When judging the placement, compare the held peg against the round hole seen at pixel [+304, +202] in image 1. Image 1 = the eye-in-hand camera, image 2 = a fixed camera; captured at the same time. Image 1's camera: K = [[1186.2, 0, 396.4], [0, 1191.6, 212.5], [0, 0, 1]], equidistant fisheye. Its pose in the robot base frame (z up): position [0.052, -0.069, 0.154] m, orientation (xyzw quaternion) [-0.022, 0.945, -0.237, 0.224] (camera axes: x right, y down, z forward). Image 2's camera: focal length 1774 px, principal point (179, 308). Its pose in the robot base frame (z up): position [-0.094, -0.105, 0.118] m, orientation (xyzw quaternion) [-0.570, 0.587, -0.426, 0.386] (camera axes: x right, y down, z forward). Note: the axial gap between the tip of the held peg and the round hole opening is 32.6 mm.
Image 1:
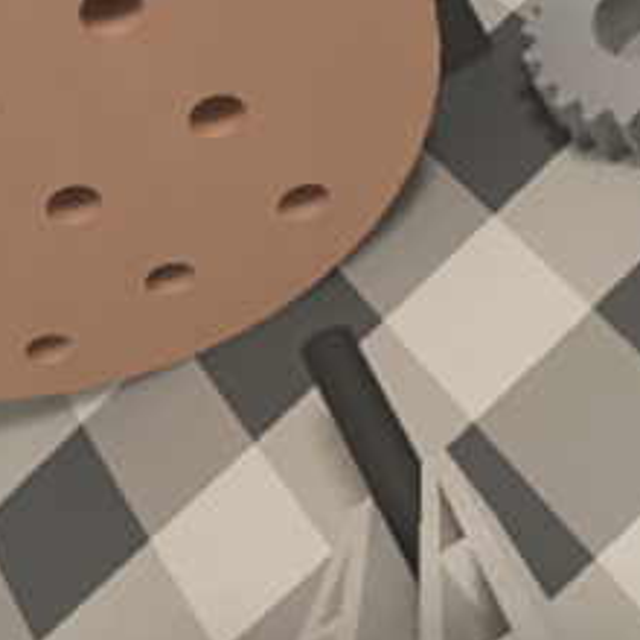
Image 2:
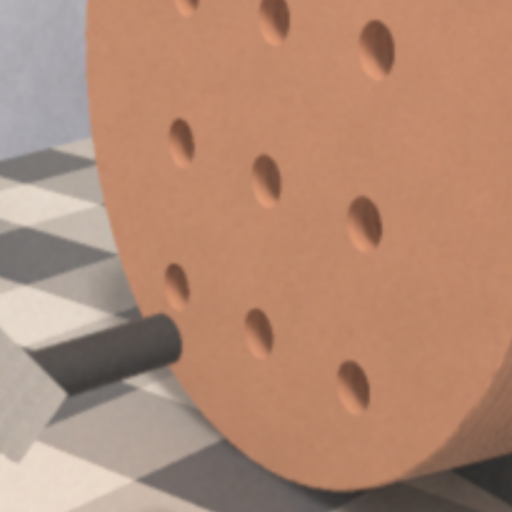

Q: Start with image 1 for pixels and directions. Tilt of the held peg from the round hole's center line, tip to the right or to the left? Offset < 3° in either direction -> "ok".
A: left
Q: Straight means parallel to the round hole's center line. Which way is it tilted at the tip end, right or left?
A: left
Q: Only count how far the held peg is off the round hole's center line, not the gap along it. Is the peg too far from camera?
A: No
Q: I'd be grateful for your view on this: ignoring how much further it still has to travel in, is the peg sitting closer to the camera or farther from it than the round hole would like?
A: closer
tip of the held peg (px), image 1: (326, 343)
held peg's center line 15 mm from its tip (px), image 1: (377, 441)
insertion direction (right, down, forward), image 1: [-0.30, -0.75, 0.59]
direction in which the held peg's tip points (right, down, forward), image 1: [-0.42, -0.70, 0.57]
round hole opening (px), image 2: (353, 387)
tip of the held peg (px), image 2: (165, 338)
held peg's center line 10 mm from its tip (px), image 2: (104, 357)
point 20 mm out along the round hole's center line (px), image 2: (236, 412)
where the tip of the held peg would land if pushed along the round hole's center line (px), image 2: (364, 301)
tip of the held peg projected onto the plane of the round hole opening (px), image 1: (265, 152)
